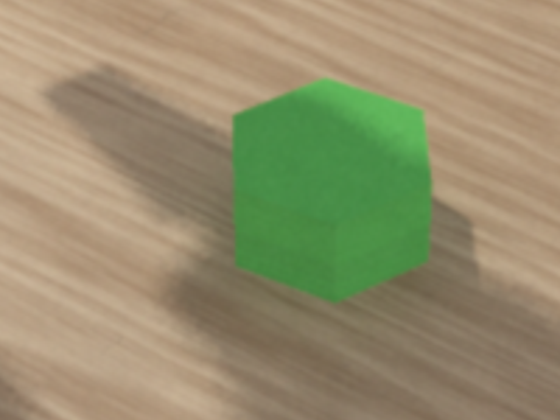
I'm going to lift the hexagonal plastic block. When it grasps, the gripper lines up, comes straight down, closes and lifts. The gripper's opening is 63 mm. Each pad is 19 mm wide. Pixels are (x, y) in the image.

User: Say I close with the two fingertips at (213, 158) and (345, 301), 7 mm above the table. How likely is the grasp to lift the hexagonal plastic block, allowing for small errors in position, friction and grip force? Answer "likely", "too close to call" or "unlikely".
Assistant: likely
